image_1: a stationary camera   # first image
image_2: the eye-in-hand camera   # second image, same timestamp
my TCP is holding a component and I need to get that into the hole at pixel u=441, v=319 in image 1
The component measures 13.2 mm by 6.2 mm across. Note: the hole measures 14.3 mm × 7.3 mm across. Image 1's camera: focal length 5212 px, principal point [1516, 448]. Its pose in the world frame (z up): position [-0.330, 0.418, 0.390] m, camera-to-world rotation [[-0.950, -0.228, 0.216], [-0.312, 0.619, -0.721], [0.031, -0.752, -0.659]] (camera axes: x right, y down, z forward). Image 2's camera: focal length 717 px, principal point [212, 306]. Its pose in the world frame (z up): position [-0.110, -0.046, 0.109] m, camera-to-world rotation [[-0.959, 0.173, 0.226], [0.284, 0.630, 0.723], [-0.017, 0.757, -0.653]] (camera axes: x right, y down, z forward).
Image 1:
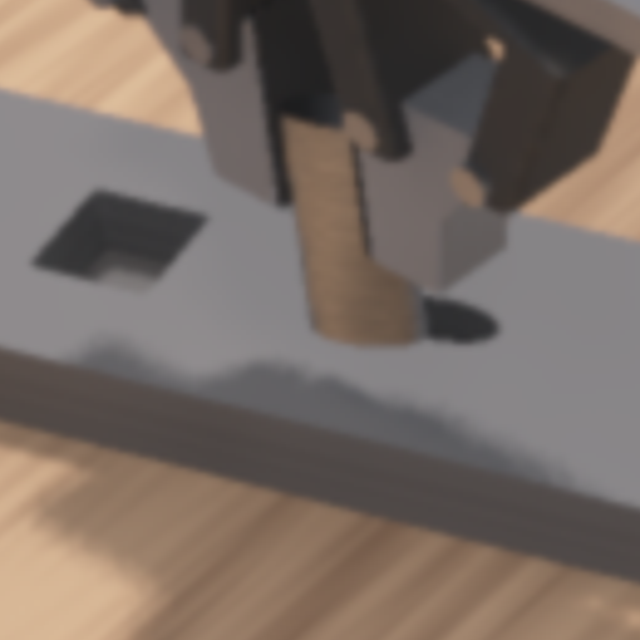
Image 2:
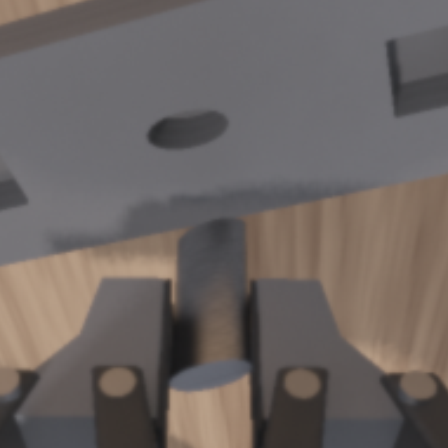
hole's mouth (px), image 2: [187, 130]
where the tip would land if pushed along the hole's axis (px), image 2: [212, 195]
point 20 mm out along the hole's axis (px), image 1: [422, 181]
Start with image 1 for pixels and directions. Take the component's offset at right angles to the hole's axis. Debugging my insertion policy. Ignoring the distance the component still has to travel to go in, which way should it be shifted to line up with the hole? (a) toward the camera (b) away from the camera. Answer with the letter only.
b
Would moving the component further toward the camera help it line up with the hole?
No
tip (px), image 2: [211, 235]
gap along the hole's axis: 10.4 mm
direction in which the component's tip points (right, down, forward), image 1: [-0.04, 0.75, 0.66]
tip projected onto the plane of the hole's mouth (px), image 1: [379, 400]
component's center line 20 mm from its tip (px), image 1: [349, 186]
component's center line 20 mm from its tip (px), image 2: [210, 323]
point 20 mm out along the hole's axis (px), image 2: [182, 209]
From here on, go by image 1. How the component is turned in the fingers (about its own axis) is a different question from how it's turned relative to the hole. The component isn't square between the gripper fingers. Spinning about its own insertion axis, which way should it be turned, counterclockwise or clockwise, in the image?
clockwise
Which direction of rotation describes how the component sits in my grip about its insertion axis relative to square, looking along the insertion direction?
Counterclockwise
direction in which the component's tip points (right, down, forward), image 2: [0.01, -0.75, 0.66]
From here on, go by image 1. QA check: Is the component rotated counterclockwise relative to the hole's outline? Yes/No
Yes
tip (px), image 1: [368, 328]
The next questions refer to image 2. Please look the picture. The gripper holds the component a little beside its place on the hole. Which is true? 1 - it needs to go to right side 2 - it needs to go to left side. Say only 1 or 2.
2
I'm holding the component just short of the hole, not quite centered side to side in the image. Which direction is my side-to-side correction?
Leftward.
